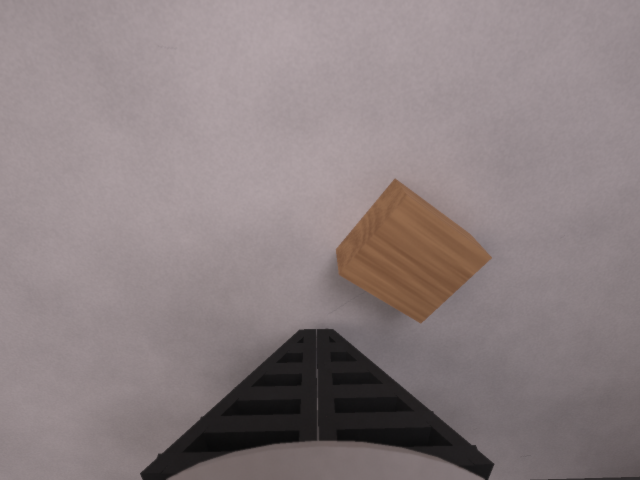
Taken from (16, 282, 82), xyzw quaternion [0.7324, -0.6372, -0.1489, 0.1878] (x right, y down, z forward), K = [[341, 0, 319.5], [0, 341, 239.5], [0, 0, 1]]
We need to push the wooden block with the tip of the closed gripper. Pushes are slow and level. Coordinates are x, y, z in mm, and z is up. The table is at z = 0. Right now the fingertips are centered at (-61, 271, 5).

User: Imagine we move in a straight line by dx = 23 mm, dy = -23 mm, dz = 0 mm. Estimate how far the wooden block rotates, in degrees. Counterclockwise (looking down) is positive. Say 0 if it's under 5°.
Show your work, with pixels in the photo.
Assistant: The push goes from (316, 348) to (410, 294).
In the photo, it goes mostly right.
The center of mass is at (408, 253).
The push's line passes below the center of mass.
Pushing right, below the center of mass, turns it counterclockwise.
Answer: 36

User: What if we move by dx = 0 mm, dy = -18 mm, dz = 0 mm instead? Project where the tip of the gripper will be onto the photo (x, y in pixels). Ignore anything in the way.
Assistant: (375, 353)
